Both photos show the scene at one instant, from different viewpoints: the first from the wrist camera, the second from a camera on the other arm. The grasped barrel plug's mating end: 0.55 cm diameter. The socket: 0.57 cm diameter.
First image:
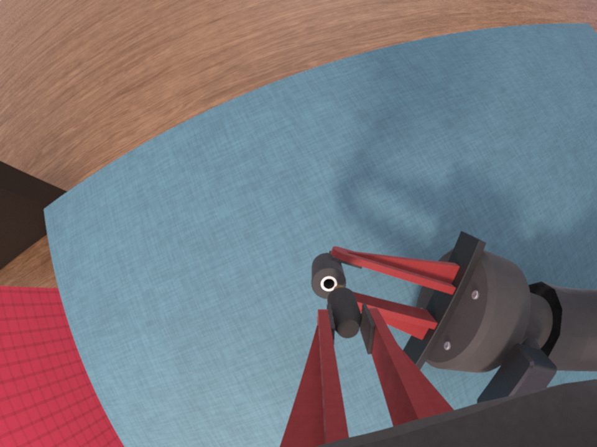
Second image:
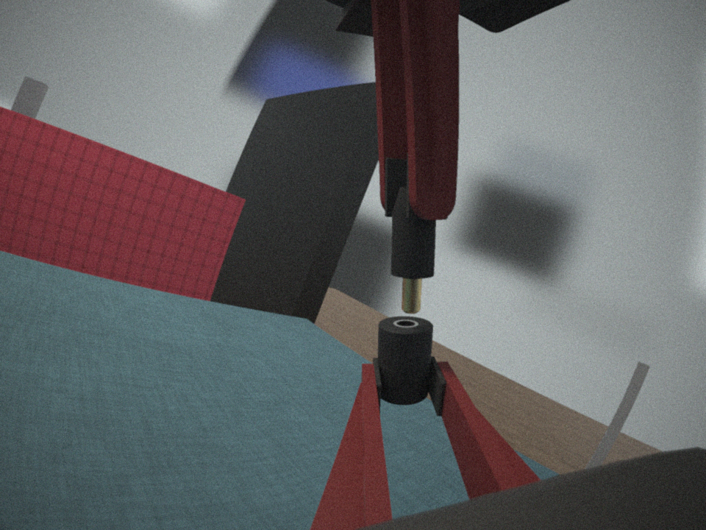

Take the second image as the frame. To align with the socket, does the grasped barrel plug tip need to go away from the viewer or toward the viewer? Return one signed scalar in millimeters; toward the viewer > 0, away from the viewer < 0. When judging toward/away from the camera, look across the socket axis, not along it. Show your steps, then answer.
The second image: tip at (410, 312), socket at (405, 323)
The first image: tip at (338, 289), socket at (328, 283)
Let g be the gap along the axis, d the offset away from the second image's camera, and s the offset to the right in the second image
s ≈ 1.3 mm
In the second image it looks 3.4 mm out along the axis: 0.95 g + 0.31 d = 3.4
In the first image it looks 4.2 mm across the axis (right is positive): -0.8 d + 0.6 s = 4.2
Solving: g = 5.0 mm, d = -4.3 mm
So: -4.3
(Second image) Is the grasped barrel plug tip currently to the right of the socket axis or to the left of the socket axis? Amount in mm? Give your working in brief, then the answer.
Tip at (410, 312), socket at (405, 323)
Gap along the axis ≈ 4.9 mm
Pushed straight in, it lands at (410, 328)
Its miss has a component of 4.4 px to the right
Scale that way ≈ 3.35 px/mm
Offset = 4.4 / 3.35 = 1.3 mm
So: Right, 1.3 mm
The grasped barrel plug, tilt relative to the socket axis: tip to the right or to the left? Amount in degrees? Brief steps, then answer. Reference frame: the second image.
Tip at (410, 312)
20 mm back along its center line: (413, 242)
If it were straight, that would be at (412, 242)
The difference has a component of 0.8 px to the right
At about 3.59 px/mm, that's 0.8 / 3.59 = 0.2 mm
Its back end leans asin(0.2 / 20) = 1° that way, so its tip points to the left
So: Left, 1°
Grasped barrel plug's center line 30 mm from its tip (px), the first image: (346, 322)
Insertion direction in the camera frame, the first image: [0.05, -0.20, 0.98]
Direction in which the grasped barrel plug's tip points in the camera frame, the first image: [0.03, -0.20, 0.98]
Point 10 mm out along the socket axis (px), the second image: (407, 291)
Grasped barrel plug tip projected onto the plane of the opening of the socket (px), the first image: (337, 285)
